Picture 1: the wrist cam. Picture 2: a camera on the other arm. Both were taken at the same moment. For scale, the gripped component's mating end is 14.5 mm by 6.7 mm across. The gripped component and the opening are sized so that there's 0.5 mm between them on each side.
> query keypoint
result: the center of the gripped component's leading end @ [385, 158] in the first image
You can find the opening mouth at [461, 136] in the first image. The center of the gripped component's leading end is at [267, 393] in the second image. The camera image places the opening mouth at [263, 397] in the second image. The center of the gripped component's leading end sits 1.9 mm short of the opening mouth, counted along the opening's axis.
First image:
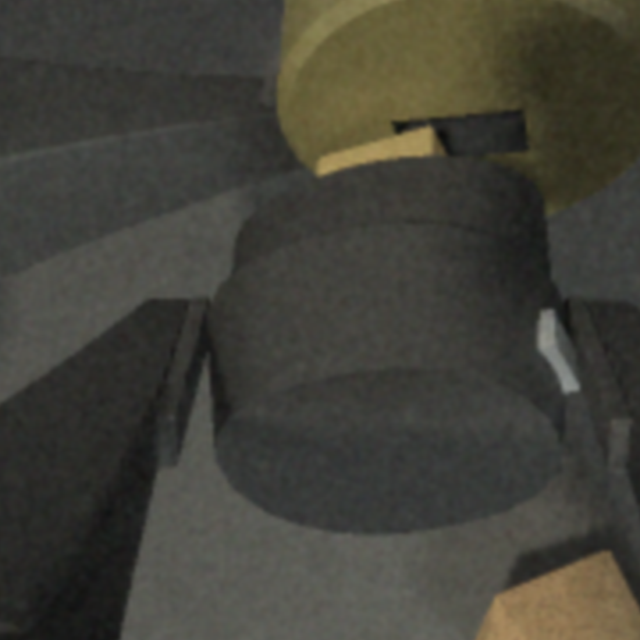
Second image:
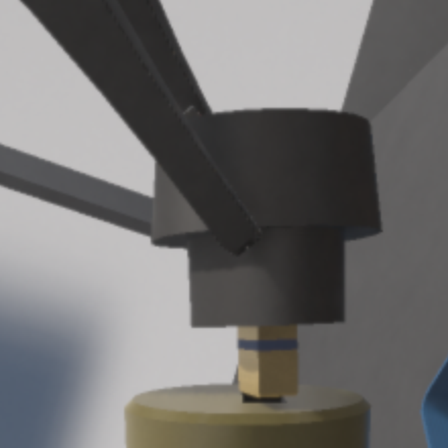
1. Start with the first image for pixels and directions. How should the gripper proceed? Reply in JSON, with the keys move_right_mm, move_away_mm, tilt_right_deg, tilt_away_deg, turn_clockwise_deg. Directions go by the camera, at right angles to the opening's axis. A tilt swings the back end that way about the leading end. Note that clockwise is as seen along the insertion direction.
{"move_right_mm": 9.0, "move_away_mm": -1.8, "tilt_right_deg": -2, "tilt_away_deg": 2, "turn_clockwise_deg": 13}
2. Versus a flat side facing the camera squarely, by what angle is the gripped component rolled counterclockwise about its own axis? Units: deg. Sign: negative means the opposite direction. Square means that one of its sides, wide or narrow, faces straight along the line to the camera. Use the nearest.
22
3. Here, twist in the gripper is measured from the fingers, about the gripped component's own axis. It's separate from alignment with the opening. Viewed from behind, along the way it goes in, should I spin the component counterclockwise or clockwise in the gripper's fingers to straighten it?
clockwise
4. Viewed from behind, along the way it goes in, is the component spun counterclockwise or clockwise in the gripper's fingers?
counterclockwise
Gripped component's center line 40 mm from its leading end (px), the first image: [387, 447]
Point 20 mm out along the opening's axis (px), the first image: [461, 274]
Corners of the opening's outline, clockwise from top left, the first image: [391, 121], [523, 109], [529, 151], [401, 163]
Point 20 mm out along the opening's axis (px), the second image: [263, 284]
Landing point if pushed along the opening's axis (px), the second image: [267, 404]
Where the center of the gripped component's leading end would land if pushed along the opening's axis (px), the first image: [385, 145]
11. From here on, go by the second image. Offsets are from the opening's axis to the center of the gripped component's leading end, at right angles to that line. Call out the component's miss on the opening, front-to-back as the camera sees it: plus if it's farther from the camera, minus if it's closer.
-9.2 mm
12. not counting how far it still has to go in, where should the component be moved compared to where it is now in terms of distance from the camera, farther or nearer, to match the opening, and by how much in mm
farther, 9.2 mm
